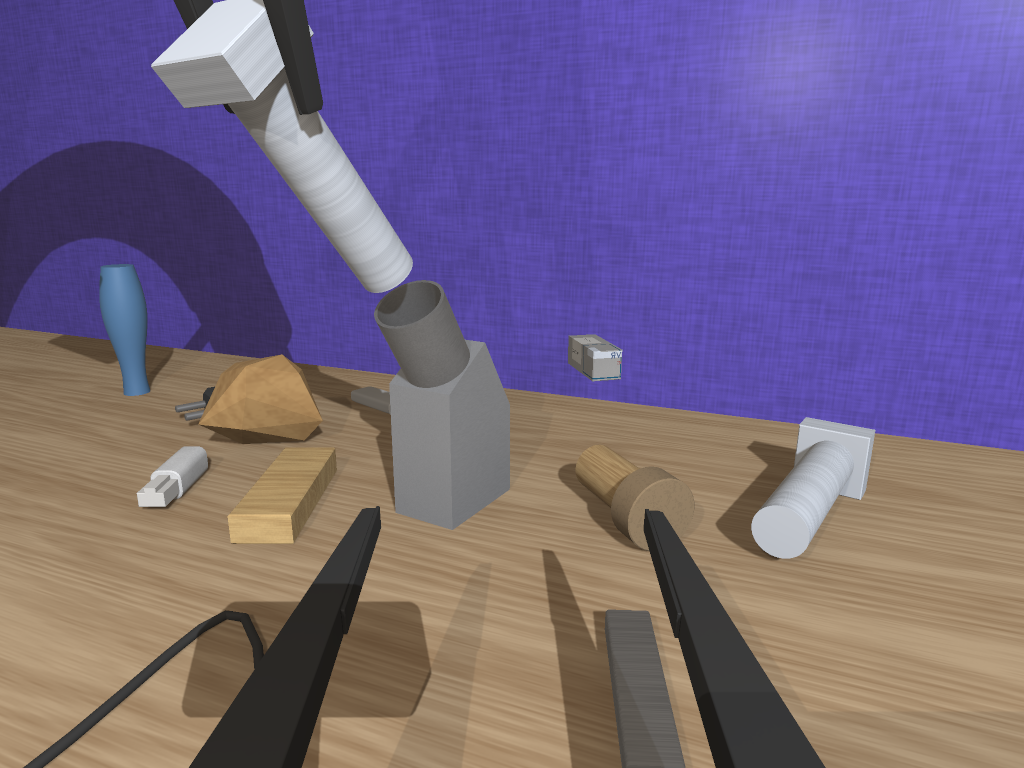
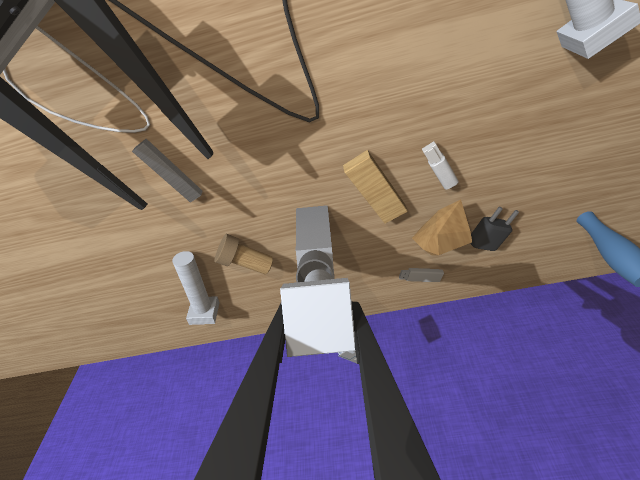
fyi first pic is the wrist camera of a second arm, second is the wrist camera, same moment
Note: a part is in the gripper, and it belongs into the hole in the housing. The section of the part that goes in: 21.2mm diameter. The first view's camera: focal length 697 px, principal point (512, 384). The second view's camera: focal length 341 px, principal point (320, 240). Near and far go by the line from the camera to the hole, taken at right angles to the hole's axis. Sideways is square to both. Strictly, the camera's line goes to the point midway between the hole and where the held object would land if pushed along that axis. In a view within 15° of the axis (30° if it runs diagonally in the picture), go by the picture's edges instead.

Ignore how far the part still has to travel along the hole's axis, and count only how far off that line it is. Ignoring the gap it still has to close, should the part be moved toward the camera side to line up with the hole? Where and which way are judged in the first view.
Yes
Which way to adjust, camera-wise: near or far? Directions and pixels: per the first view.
Near.
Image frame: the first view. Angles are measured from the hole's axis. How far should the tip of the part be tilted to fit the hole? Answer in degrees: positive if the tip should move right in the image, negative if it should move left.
-7°
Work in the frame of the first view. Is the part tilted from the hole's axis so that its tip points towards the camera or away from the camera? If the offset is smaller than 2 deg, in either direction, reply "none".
away
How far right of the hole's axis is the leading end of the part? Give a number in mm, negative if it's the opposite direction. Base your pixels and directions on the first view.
-2
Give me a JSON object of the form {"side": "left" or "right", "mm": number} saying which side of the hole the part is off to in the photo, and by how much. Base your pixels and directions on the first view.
{"side": "left", "mm": 2}
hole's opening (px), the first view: (408, 303)
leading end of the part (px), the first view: (387, 271)
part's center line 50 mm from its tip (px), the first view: (314, 165)
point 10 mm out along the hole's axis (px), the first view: (399, 283)
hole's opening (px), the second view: (314, 277)
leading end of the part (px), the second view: (318, 283)
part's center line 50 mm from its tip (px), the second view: (318, 297)
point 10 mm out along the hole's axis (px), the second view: (314, 281)
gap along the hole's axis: 15 mm
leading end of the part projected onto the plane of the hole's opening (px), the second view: (319, 277)
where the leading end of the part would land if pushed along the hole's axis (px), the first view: (402, 302)
